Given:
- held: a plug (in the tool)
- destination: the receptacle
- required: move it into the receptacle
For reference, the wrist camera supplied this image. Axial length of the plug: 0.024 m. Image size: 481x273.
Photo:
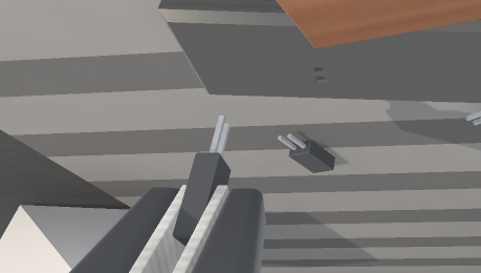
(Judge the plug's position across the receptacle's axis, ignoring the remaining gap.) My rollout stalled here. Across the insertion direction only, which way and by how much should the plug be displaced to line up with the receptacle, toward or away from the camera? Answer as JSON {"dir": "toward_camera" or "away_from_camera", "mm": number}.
{"dir": "toward_camera", "mm": 7.2}
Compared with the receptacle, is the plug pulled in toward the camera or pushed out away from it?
Pushed out
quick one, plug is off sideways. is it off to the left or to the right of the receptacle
to the left
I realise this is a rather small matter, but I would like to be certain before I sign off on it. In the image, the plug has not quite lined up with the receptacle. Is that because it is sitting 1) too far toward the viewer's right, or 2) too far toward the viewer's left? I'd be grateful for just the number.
2
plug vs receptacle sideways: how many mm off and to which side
16.9 mm, left
